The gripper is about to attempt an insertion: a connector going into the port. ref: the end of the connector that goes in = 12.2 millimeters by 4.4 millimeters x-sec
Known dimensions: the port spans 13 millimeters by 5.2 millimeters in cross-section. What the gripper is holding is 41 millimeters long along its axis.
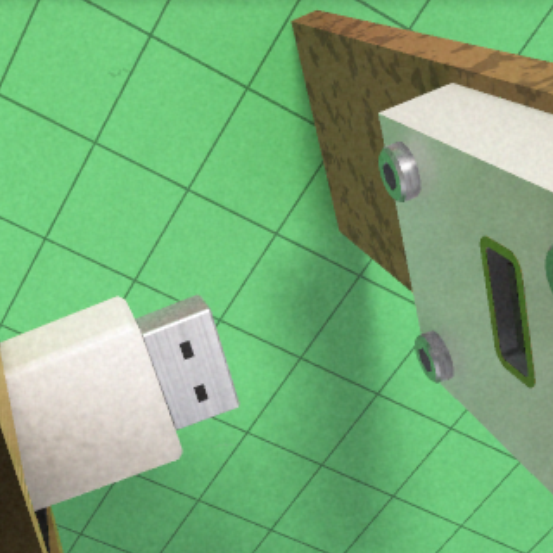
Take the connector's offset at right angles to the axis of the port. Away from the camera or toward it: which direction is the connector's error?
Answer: Away from the camera.
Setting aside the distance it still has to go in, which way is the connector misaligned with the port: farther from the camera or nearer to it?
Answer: Farther
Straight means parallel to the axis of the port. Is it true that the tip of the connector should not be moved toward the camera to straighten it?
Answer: No
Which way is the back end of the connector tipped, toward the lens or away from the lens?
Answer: Toward the lens
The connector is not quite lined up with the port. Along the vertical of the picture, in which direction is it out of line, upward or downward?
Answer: Upward
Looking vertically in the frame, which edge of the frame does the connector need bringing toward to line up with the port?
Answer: The bottom edge
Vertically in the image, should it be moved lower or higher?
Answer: Lower
